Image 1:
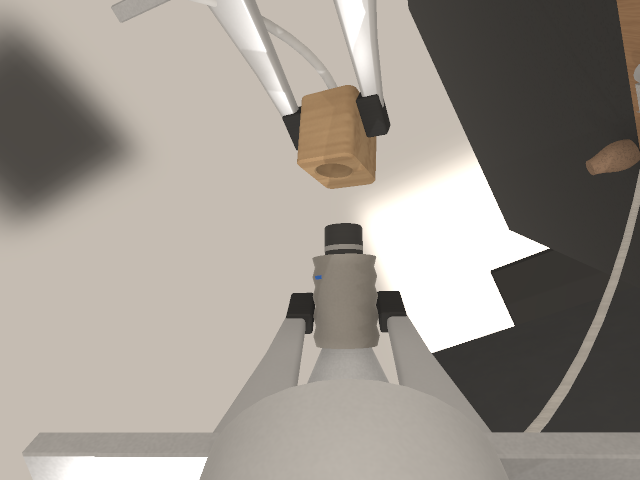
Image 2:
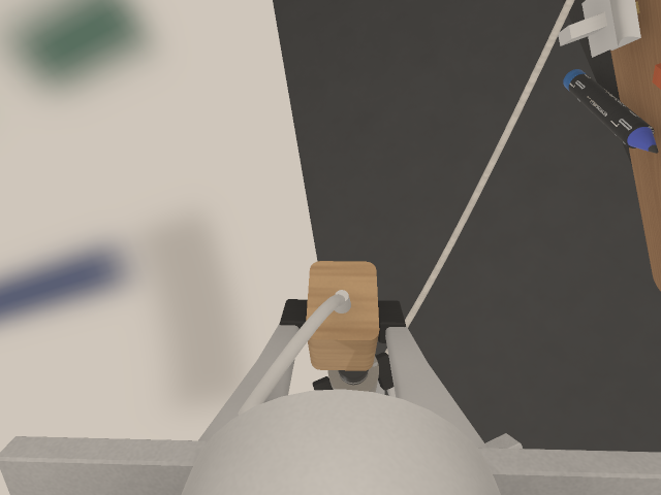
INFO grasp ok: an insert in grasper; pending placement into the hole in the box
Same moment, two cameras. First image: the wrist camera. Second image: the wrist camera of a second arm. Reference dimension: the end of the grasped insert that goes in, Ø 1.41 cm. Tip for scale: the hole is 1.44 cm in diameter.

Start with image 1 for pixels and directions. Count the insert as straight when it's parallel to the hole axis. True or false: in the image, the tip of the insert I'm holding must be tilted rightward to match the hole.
True
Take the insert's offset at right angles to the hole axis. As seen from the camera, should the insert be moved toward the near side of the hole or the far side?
far
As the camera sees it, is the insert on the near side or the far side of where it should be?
the near side
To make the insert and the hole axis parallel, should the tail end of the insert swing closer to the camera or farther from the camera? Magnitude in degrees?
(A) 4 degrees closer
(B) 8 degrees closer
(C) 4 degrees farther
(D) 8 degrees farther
A
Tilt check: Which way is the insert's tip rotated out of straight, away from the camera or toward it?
The tip is rotated 4° toward the camera.
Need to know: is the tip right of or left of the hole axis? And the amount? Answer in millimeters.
Right, 4 mm
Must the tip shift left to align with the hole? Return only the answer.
Yes
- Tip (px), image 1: [343, 226]
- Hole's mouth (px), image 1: [334, 171]
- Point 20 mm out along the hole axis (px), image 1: [331, 220]
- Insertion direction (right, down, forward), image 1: [0.06, -0.97, 0.23]
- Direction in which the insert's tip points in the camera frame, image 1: [-0.02, -0.98, 0.17]
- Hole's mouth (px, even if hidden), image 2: [341, 339]
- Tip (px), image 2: [353, 362]
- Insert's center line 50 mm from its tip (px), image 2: [354, 387]
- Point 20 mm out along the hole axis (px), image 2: [341, 358]
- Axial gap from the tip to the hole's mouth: 23 mm
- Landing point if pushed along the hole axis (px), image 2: [354, 340]
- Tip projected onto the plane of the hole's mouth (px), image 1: [345, 169]
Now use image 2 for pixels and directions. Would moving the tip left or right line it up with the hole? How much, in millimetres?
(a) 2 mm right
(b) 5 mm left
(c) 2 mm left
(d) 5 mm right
b
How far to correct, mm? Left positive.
5 mm
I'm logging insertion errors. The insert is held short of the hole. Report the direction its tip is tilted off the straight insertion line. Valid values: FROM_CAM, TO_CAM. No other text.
TO_CAM
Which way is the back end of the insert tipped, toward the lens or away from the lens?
Away from the lens
